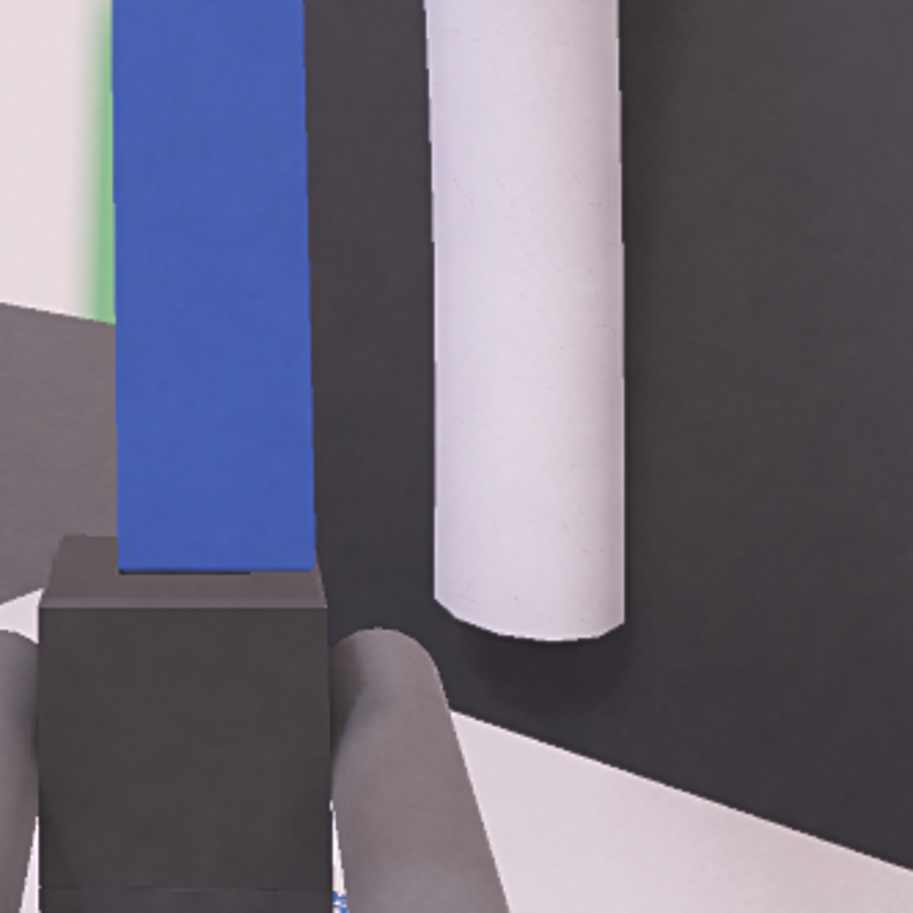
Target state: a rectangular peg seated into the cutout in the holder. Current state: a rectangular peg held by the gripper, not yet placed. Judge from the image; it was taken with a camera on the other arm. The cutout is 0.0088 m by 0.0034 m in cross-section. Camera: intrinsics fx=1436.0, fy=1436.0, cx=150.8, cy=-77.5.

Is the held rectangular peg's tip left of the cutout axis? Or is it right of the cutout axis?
Right
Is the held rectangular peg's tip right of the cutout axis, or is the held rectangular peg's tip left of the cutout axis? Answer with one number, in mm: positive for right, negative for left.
+2
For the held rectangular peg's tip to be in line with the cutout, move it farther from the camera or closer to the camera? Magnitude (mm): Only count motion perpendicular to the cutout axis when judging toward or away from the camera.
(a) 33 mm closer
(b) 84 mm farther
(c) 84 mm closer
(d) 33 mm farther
d
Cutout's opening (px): (183, 565)
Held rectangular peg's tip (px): (215, 560)
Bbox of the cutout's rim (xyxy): [115, 556, 250, 574]
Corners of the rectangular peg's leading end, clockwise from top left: (121, 548), (309, 547), (315, 573), (118, 574)
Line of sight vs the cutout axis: 71°
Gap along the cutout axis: 12 mm
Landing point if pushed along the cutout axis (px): (221, 837)
